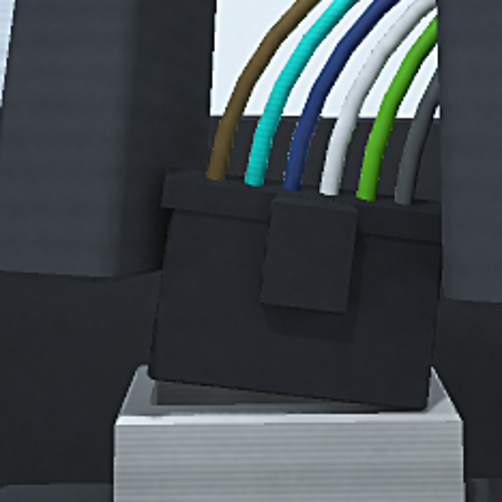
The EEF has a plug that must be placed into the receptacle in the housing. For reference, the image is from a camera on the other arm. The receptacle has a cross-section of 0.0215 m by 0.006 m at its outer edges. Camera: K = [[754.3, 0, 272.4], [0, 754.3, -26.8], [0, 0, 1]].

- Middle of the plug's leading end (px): x=285, y=381
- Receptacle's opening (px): x=286, y=387
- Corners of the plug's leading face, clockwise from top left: x=152, y=350, x=410, y=381, x=428, y=413, x=145, y=381
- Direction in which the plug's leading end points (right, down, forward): [-0.14, 0.98, -0.11]
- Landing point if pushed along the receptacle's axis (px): x=285, y=403
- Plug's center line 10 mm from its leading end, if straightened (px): x=284, y=246
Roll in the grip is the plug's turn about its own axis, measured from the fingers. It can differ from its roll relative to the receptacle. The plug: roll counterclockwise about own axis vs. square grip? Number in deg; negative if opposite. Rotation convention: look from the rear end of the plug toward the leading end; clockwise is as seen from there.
+17
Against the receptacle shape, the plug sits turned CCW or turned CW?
CCW
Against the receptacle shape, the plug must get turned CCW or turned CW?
CW
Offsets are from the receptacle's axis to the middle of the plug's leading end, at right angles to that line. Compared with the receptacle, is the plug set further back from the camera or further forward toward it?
Further forward
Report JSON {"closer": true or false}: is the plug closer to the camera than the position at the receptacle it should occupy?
{"closer": true}
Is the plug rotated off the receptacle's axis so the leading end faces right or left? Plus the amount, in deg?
8° left
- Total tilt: 8°
